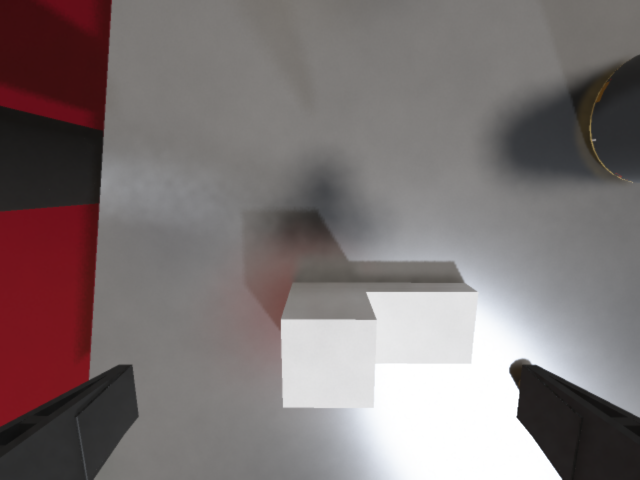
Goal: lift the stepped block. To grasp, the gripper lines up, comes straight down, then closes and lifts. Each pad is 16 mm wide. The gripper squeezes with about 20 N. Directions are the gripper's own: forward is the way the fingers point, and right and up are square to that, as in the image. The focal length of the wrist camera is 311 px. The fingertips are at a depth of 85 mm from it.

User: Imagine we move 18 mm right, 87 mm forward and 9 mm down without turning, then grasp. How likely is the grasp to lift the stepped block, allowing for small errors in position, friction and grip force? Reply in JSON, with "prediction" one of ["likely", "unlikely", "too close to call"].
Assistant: {"prediction": "likely"}

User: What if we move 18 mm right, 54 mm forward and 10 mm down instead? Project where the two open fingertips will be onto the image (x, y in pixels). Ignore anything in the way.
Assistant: [248, 332] and [482, 331]
